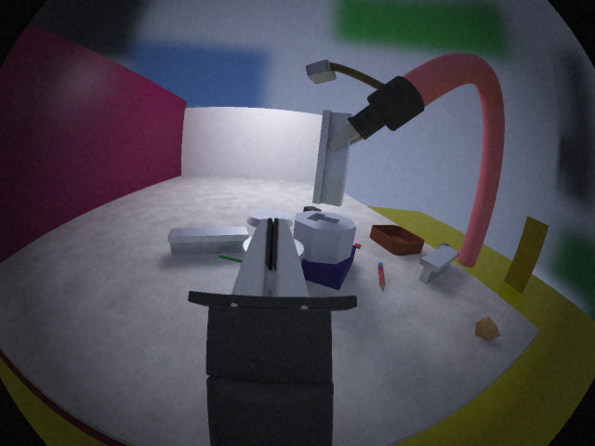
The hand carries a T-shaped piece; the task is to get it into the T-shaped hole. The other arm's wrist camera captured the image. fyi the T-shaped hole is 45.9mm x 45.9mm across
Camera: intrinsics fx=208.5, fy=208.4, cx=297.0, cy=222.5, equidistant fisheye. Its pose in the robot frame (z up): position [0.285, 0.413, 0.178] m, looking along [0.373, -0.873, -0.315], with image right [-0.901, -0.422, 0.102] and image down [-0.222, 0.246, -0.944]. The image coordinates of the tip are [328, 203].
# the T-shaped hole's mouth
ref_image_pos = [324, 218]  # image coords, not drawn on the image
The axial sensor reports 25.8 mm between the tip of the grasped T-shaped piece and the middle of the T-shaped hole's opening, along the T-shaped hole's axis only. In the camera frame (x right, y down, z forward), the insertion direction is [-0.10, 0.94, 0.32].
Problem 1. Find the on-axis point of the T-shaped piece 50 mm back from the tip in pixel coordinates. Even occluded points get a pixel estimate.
[332, 172]
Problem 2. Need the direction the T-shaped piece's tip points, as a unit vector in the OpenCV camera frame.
[-0.10, 0.94, 0.31]
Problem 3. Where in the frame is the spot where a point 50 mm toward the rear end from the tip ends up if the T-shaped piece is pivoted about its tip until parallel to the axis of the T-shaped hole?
[332, 172]
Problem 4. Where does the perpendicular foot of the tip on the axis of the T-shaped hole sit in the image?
[326, 202]
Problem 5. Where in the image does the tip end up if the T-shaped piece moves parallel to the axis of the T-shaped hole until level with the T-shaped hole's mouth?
[326, 218]
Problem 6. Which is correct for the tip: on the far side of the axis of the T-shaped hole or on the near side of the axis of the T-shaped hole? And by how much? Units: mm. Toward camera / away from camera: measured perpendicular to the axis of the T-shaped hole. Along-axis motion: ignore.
Hard to tell from this view: probably between 21.0 mm to the near side and 4.0 mm to the far side. I'd look again from closer, or from another side.
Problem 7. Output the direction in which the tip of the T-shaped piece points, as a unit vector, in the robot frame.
[0.00, 0.00, -1.00]
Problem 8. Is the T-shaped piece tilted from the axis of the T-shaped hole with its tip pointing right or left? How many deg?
left, 0.1°
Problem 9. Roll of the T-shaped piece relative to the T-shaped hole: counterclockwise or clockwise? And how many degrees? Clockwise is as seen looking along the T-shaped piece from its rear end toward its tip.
0.0°
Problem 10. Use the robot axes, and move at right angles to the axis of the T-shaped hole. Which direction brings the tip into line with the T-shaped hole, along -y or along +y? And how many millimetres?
Hard to tell from this view: somewhere between 3.0 mm -y and 15.0 mm +y. I'd look again from closer, or from another side.
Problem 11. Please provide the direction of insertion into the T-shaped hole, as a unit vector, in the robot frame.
[0.00, 0.00, -1.00]
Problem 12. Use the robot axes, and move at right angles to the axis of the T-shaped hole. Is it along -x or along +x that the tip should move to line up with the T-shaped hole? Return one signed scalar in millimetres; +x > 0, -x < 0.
2.6
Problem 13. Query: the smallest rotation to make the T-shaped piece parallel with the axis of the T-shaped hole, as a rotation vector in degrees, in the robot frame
[0, 0, 0]
